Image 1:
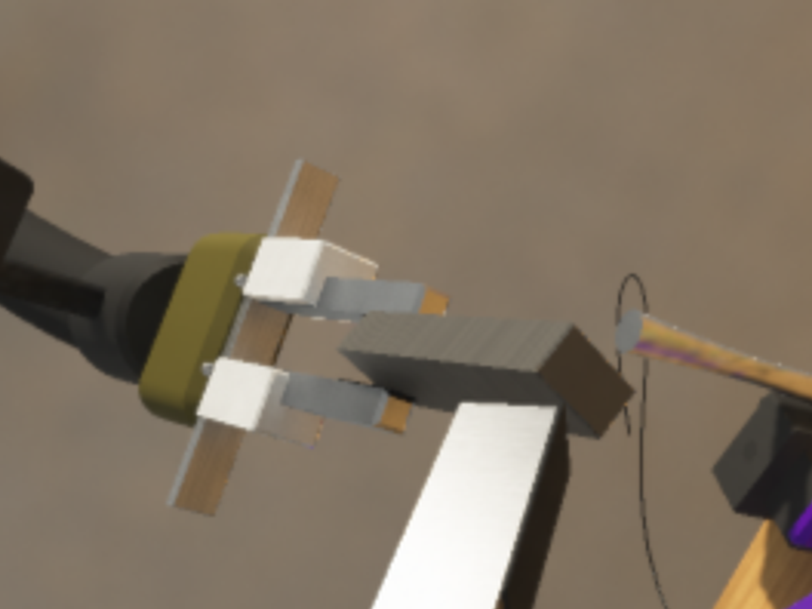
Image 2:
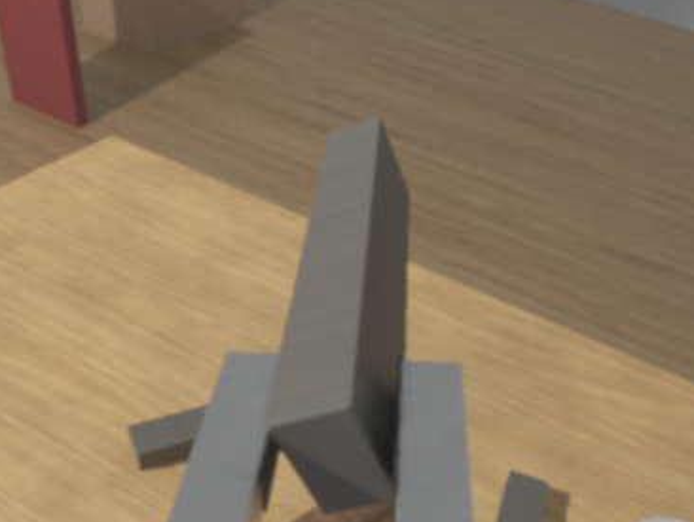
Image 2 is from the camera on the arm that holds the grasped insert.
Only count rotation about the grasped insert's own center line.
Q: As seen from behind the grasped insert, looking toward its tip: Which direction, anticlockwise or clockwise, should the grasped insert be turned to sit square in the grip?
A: Clockwise

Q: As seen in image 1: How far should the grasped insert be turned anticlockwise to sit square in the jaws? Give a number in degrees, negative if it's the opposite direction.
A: 22
